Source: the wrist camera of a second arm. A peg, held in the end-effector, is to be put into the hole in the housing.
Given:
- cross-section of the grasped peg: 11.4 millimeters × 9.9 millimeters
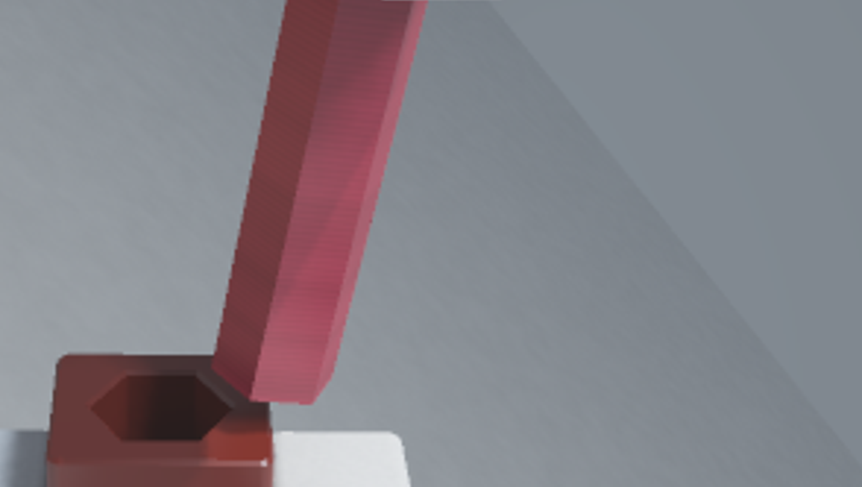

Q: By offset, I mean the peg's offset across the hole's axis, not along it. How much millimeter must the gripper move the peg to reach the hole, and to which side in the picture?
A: 10 mm to the left
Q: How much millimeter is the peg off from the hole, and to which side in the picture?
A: 10 mm to the right
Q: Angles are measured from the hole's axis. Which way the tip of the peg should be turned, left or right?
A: It should be turned to the right.
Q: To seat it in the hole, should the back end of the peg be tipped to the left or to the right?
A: left
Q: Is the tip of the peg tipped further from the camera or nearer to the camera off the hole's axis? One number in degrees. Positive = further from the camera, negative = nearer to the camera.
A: -0.7
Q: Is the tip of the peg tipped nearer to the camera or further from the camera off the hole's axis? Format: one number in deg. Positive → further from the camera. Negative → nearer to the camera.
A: -0.7
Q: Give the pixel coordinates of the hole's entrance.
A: (160, 404)
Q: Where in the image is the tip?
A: (272, 372)
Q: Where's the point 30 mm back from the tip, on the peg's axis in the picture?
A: (343, 61)
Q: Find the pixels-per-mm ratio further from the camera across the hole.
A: 5.9
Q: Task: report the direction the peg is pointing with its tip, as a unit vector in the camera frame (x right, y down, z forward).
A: [-0.16, 0.82, 0.56]
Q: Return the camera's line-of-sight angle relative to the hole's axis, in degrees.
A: 56.7°
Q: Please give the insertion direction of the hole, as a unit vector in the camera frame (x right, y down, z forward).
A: [-0.01, 0.82, 0.57]
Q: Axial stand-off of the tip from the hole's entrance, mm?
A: 4 mm
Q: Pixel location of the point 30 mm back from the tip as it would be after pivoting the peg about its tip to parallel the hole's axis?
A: (288, 57)
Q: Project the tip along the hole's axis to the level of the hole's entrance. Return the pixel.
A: (270, 407)
